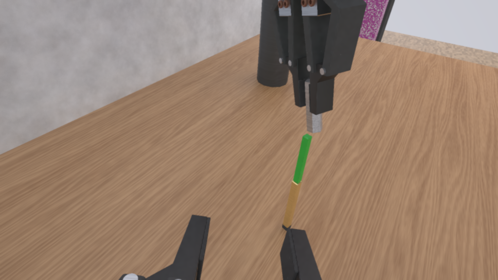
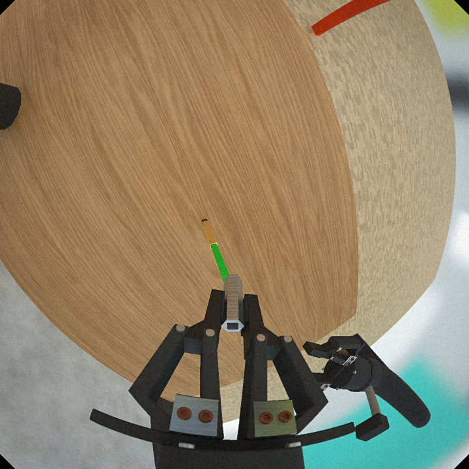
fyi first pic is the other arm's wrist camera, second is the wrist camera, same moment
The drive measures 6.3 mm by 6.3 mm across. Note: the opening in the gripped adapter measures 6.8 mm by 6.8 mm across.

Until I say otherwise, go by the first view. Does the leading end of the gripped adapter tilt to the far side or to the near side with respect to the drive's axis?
near side
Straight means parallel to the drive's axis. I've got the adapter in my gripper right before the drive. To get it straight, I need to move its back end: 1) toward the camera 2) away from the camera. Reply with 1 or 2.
1
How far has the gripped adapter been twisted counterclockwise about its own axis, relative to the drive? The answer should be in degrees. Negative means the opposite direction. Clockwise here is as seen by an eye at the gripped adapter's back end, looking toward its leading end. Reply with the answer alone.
-8.0
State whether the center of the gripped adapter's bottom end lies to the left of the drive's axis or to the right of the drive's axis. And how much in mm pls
4.7 mm right
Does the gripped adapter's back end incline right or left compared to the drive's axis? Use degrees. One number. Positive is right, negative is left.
-13.5
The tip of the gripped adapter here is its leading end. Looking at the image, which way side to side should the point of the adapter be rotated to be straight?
Left
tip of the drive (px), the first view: (307, 135)
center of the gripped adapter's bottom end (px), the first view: (314, 129)
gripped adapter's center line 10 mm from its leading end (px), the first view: (314, 119)
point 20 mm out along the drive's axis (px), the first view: (312, 116)
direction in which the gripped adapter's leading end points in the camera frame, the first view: [0.13, 0.88, 0.45]
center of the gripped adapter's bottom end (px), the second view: (233, 280)
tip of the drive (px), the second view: (226, 278)
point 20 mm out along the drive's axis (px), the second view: (232, 294)
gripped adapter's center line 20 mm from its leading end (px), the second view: (233, 298)
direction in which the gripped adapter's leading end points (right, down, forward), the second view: [0.00, -0.44, 0.90]
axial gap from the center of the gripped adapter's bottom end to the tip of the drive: 7.4 mm
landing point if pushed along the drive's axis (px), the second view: (230, 274)
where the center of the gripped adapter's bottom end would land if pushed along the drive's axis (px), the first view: (312, 136)
